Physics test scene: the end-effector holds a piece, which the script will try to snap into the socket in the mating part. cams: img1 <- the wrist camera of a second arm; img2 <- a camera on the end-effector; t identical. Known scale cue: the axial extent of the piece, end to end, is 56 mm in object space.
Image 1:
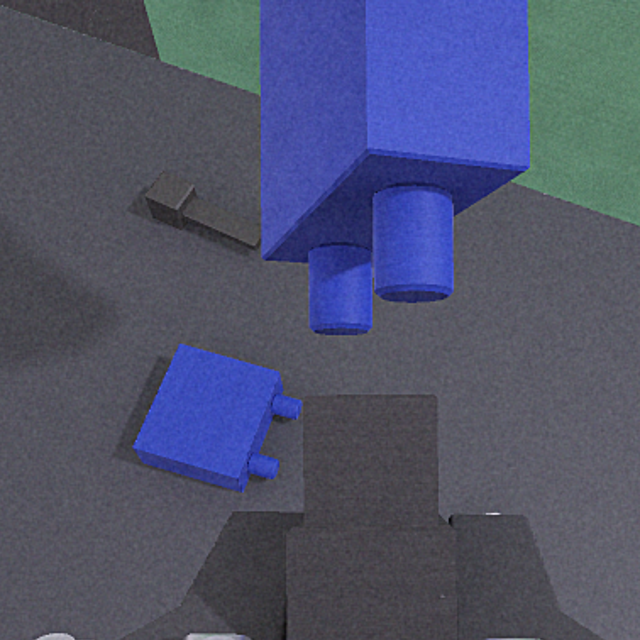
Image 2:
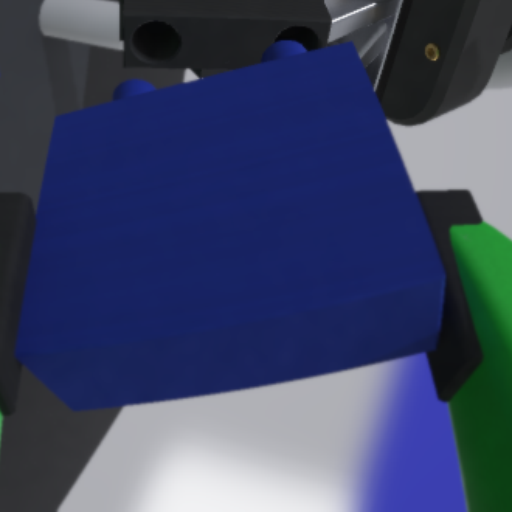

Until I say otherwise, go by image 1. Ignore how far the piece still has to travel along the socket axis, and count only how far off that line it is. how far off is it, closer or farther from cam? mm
farther, 4.3 mm
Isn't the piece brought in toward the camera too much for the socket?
No
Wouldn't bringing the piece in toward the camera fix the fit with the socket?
Yes
